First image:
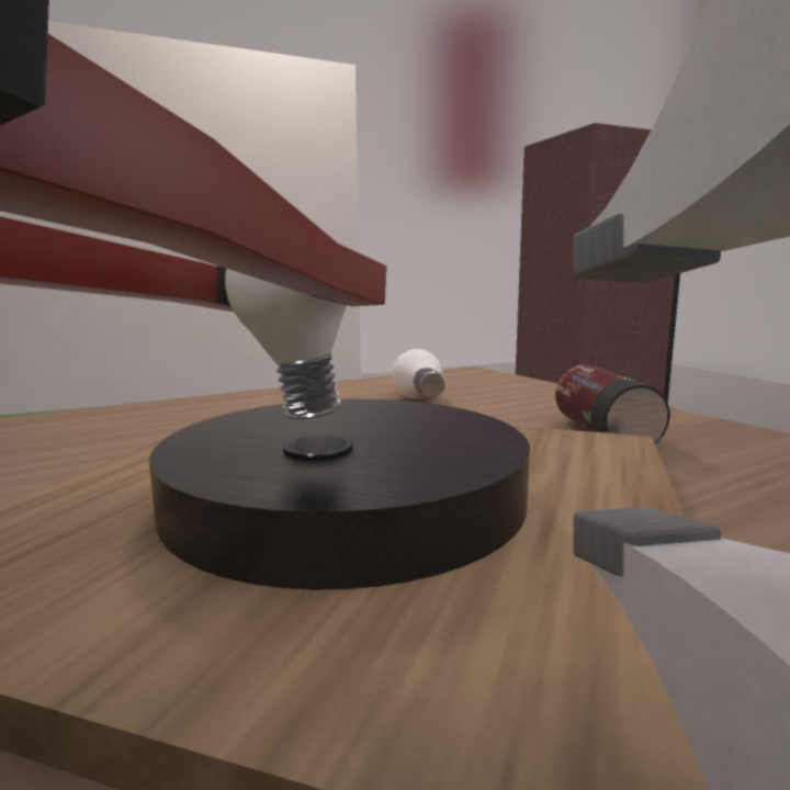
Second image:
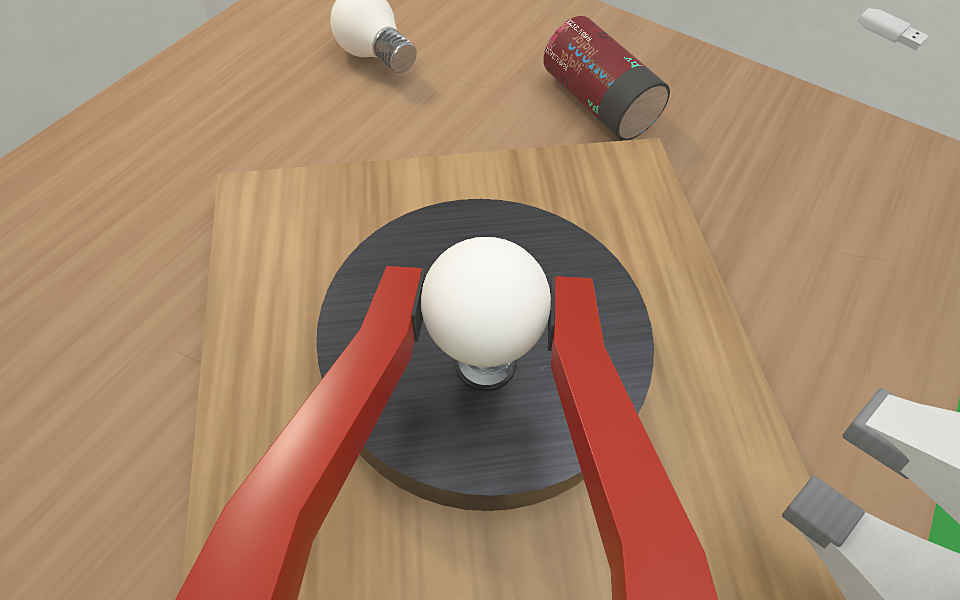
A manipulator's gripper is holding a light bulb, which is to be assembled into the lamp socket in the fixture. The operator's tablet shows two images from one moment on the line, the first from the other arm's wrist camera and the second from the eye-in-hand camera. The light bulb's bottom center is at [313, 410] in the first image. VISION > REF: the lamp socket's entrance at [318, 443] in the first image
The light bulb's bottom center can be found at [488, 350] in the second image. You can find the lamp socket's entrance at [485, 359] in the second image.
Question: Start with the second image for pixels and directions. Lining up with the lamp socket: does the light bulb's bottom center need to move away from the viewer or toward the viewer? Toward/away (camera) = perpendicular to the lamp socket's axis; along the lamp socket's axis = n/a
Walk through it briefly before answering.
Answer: The second image: bottom at [488, 350], lamp socket at [485, 359]
The first image: bottom at [313, 410], lamp socket at [318, 443]
Let g be the gap along the axis, d the offset away from the second image's camera, and s the offset to the right in the second image
s ≈ 0.5 mm
In the second image it looks 3.0 mm out along the axis: 0.45 g + 0.89 d = 3.0
In the first image it looks 9.9 mm out along the axis: 0.96 g + 0.21 d - 0.19 s = 9.9
Solving: g = 10.9 mm, d = -2.1 mm
=> away

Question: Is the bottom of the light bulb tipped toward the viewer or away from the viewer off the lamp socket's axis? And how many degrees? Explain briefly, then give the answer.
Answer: If it were straight, the light bulb would be seen about 28° from end-on
It's seen about 20° from end-on
Its upper end leans 28 - 20 = 8° toward the viewer, so its bottom points away from the viewer
=> 8 degrees away

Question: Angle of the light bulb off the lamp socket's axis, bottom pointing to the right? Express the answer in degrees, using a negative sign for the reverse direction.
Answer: 4

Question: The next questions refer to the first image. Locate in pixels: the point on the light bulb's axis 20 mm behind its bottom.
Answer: [300, 344]

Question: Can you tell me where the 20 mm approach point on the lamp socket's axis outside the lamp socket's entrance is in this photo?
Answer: [315, 379]

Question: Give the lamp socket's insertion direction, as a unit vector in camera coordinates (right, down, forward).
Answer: [0.01, 0.98, 0.21]

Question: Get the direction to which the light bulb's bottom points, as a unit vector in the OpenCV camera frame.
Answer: [0.14, 0.95, 0.28]

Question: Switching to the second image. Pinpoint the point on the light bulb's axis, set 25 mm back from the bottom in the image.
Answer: [486, 320]

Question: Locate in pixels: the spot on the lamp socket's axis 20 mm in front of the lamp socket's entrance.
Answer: [489, 330]

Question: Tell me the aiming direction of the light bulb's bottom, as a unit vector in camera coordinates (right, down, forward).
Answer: [0.05, 0.41, 0.91]

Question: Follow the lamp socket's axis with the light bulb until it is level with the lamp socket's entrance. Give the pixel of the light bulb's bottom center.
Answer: [486, 365]

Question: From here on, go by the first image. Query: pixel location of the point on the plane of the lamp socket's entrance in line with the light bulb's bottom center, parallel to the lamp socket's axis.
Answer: [314, 445]
